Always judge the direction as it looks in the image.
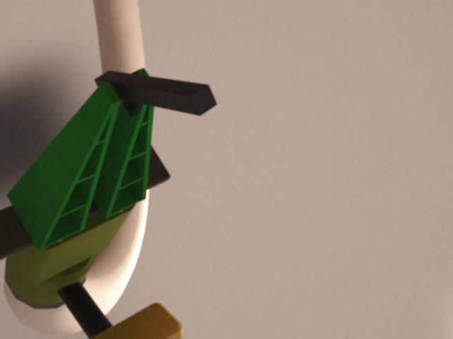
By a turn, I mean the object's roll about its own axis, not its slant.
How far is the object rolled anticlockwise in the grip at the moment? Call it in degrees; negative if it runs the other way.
11
